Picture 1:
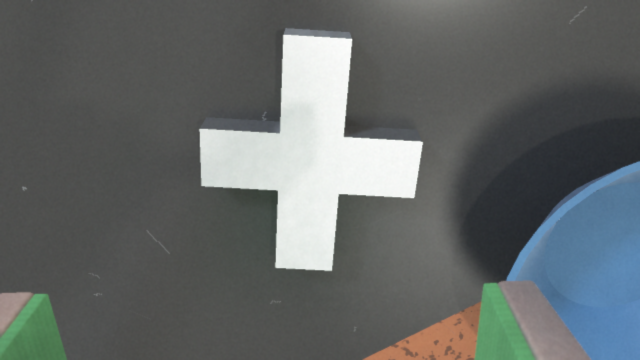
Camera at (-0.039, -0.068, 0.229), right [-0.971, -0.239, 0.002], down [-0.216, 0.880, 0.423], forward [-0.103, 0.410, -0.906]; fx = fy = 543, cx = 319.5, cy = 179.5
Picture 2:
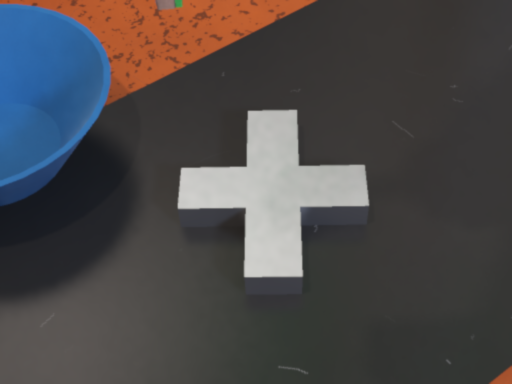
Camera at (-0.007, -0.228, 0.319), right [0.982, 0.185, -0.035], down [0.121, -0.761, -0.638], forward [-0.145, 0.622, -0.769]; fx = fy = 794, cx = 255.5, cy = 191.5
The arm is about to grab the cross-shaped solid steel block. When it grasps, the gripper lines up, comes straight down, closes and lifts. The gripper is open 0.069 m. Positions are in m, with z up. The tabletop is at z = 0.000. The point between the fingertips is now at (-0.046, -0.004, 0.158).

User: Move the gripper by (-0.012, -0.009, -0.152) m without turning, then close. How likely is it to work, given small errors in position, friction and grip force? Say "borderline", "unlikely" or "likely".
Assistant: likely

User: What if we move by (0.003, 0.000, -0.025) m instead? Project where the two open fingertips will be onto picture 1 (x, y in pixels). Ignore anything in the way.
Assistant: (102, 263) and (433, 255)

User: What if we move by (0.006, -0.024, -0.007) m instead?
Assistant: (51, 196) and (481, 185)
